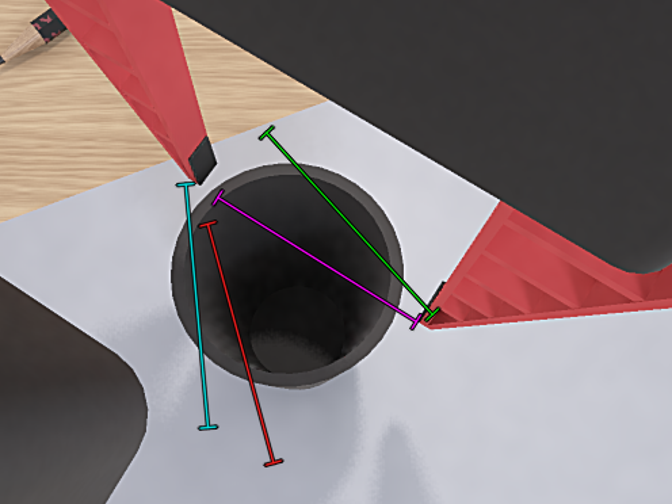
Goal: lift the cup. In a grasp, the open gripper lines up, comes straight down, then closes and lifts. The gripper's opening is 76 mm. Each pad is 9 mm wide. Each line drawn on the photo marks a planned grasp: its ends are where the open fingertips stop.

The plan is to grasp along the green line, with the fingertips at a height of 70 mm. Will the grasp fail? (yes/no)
yes
